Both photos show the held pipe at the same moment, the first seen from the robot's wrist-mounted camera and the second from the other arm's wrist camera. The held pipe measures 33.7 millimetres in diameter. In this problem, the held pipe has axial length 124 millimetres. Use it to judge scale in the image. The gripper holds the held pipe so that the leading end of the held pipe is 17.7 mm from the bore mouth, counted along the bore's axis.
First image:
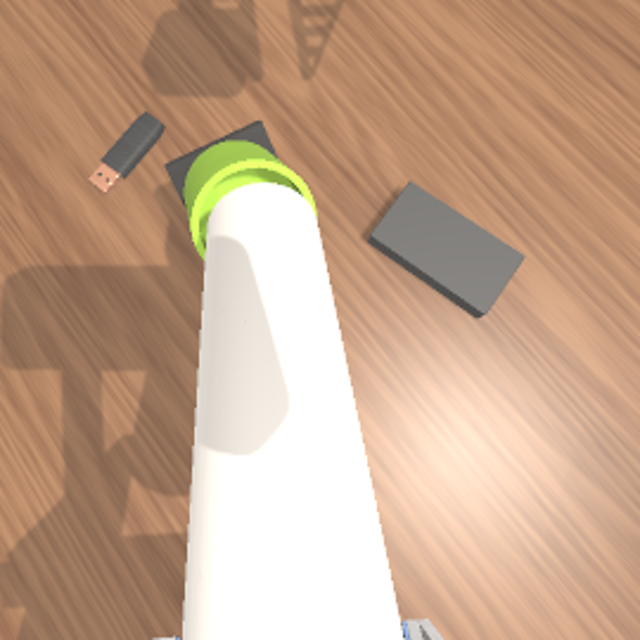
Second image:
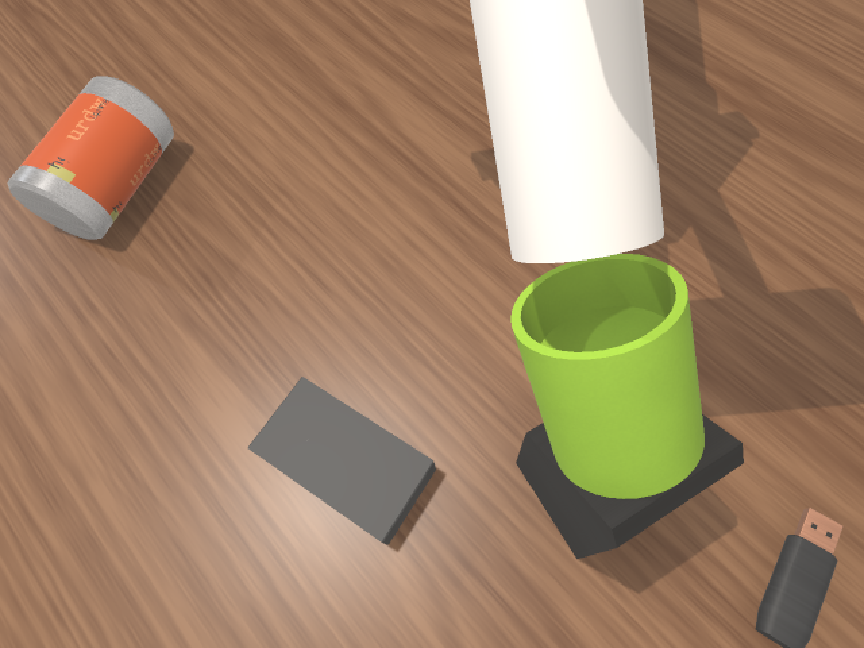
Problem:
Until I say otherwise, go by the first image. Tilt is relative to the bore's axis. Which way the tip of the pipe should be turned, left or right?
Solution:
It should be turned to the left.

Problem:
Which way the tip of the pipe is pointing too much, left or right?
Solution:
It points too much to the right.

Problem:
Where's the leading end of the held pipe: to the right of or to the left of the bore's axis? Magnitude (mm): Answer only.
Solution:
left, 0.5 mm

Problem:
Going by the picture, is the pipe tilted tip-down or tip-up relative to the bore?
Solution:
tip-up

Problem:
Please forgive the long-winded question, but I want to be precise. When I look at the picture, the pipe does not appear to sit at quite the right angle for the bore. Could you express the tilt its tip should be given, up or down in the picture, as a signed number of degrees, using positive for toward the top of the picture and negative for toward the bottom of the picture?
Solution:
-19.2°

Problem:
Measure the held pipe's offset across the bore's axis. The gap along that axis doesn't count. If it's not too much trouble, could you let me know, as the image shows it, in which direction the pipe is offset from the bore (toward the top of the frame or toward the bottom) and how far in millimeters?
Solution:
Toward the top of the frame, 2.3 mm

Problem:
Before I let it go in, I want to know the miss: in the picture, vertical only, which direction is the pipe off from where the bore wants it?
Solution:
Up
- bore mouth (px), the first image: (254, 222)
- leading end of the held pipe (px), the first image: (262, 230)
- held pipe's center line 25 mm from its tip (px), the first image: (266, 283)
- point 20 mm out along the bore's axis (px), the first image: (265, 239)
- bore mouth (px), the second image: (594, 301)
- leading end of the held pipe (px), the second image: (585, 244)
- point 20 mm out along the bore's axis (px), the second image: (579, 231)
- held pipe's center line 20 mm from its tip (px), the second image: (573, 154)
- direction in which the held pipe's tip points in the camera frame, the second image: [0.19, 0.95, 0.26]
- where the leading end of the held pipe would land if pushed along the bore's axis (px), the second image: (599, 306)
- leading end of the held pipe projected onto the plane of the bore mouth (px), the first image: (253, 216)
